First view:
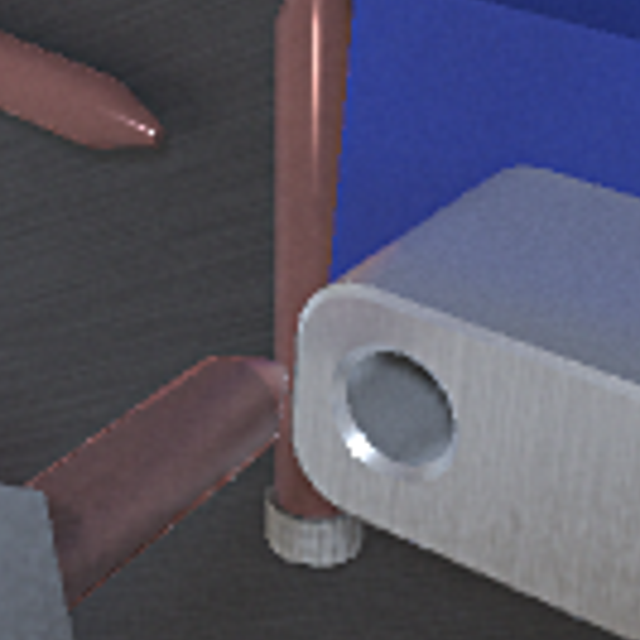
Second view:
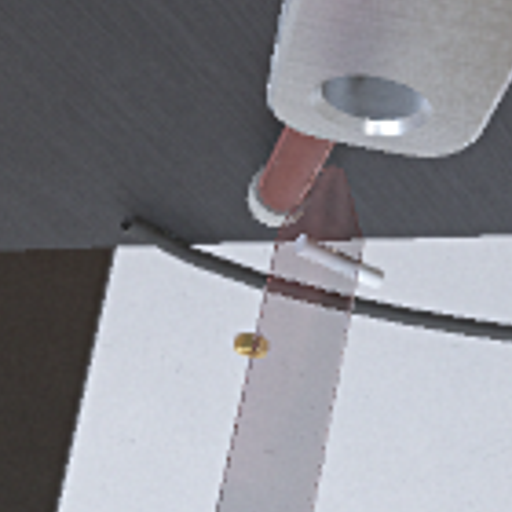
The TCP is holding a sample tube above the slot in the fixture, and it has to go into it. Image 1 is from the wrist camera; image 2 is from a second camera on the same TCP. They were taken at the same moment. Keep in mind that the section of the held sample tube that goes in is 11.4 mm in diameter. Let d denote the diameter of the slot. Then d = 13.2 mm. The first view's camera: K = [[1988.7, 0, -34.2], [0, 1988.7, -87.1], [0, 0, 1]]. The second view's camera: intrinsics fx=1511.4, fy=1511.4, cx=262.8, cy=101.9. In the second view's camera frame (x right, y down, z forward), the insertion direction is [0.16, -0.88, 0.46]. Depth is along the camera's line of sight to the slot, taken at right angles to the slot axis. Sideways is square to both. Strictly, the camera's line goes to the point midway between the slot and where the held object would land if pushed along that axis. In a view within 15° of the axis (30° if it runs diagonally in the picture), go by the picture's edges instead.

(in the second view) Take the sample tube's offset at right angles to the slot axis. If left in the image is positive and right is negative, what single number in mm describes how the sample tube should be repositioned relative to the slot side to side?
-3.3 mm
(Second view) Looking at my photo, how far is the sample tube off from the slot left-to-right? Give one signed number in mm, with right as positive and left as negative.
-3.3 mm
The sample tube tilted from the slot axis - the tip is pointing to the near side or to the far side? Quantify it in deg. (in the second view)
far side, 4°
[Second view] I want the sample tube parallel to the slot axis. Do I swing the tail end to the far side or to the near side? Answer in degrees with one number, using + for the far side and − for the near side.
4
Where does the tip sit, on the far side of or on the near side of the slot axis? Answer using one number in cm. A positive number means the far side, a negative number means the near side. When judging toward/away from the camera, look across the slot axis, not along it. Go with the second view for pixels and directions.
1.20
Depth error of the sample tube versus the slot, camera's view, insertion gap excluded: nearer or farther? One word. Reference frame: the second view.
farther
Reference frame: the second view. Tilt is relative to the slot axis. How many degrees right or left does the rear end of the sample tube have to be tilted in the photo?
2° right.
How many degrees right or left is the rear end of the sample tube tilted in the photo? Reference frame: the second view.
2° left.
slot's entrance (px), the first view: [393, 413]
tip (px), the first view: [276, 372]
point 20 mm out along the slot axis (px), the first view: [296, 490]
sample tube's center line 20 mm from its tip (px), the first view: [186, 441]
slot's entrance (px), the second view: [370, 105]
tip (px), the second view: [334, 171]
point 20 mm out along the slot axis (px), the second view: [349, 247]
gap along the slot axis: 0.45 cm
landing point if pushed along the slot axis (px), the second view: [339, 142]
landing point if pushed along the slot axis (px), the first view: [297, 357]
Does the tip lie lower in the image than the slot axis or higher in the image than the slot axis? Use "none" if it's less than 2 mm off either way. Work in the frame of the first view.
higher
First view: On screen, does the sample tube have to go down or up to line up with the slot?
Down
